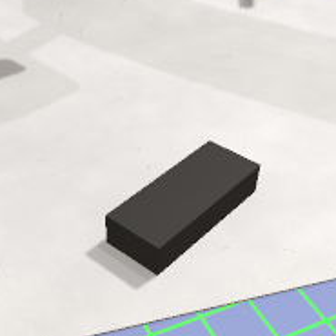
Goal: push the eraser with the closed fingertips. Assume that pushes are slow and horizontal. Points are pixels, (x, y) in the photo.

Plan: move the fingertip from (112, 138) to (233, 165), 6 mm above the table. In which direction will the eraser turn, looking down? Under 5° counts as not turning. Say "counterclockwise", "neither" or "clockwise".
clockwise
